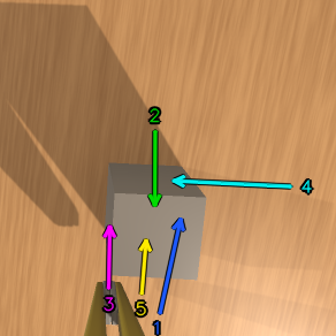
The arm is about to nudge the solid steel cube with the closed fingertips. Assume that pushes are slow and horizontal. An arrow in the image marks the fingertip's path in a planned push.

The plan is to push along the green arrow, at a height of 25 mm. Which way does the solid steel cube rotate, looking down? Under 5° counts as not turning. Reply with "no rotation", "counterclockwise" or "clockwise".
no rotation
